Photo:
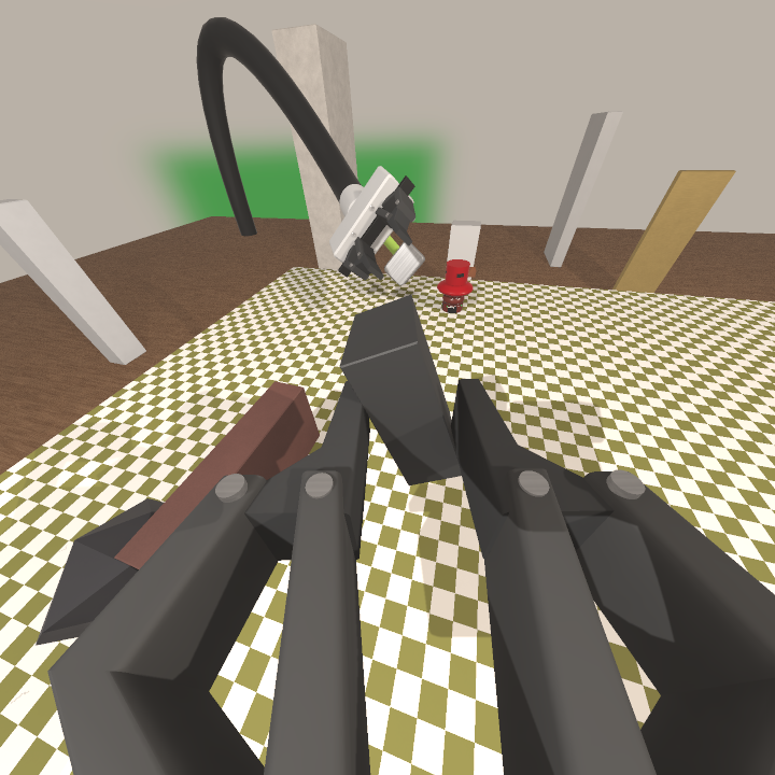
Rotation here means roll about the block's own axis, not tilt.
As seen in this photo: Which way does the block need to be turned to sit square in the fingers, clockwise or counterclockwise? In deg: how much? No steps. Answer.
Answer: Clockwise, 19.4°

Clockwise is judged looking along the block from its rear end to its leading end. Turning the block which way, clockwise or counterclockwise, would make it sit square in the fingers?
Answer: Clockwise

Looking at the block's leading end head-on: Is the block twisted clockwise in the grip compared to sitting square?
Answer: Yes
